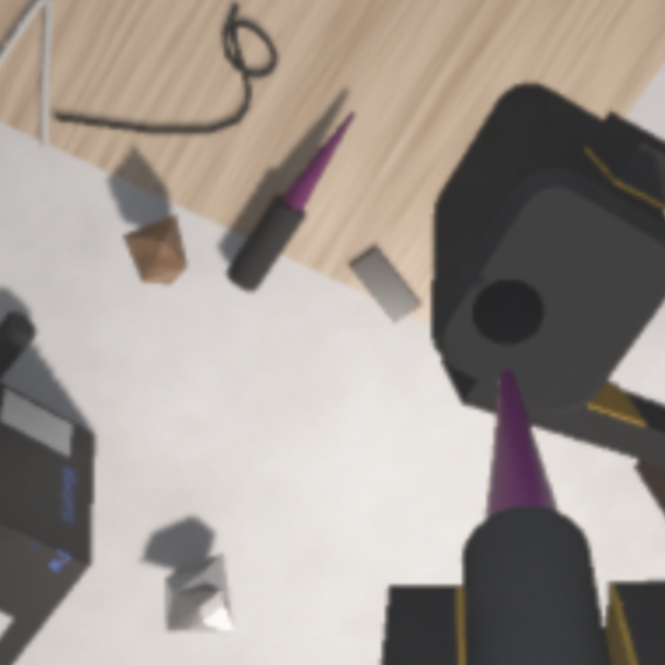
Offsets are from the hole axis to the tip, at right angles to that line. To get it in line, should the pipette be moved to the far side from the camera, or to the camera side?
To the camera side, 7.4 mm.
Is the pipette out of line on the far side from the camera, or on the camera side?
On the far side from the camera, 7.4 mm.
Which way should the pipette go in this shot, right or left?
It should go right.
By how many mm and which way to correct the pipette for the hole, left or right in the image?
1.3 mm right
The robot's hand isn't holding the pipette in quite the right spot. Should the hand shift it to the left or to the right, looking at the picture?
It should shift it to the right.
